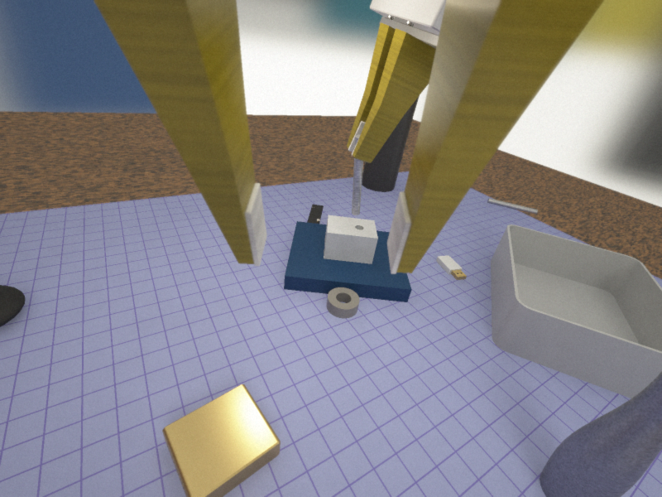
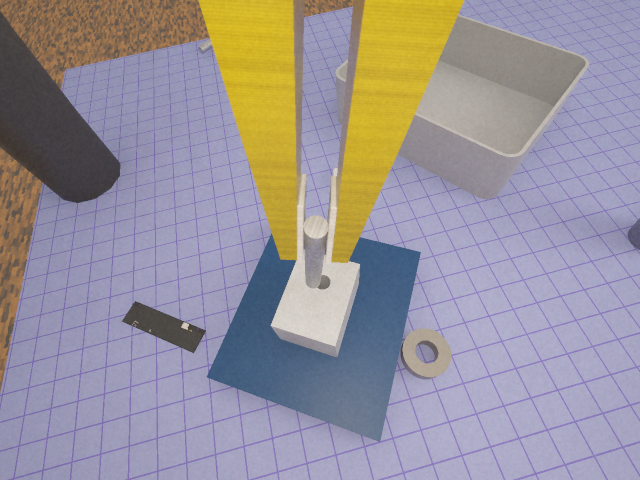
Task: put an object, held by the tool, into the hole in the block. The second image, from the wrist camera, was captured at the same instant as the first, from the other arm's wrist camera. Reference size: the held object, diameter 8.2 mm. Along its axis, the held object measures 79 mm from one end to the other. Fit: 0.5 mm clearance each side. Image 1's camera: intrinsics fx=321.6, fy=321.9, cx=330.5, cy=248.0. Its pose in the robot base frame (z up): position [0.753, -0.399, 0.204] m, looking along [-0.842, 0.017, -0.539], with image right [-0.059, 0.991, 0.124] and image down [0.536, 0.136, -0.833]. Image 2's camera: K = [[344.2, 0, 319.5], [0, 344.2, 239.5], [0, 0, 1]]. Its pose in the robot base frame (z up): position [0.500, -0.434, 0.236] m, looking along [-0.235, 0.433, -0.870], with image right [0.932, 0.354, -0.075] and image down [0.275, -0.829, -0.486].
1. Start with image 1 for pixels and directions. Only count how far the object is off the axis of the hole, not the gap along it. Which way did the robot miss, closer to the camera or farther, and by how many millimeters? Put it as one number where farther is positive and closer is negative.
+2 mm
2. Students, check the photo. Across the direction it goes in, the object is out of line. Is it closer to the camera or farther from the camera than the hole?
Farther
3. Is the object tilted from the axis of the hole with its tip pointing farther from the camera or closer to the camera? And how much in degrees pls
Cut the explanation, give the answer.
farther, 10°
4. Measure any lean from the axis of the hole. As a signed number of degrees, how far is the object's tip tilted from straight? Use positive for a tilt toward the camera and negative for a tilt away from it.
-10°
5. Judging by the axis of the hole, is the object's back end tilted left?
yes
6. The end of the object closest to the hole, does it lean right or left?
It leans right.
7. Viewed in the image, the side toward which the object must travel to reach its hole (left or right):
Right
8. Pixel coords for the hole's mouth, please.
[359, 227]
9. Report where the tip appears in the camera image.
[355, 213]
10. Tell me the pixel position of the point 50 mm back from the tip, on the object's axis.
[358, 167]
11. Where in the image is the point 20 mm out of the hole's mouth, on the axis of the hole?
[362, 210]
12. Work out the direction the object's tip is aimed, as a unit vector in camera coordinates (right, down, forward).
[0.00, 0.75, 0.66]
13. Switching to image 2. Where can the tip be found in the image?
[313, 281]
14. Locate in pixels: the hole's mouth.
[322, 282]
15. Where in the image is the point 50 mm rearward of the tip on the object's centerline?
[314, 253]
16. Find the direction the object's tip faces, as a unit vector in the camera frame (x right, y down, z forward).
[-0.03, 0.34, 0.94]
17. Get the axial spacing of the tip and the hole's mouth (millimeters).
15 mm
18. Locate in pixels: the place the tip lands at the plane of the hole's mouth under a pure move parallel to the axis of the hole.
[315, 290]
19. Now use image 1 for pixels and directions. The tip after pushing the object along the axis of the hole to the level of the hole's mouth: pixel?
[353, 225]
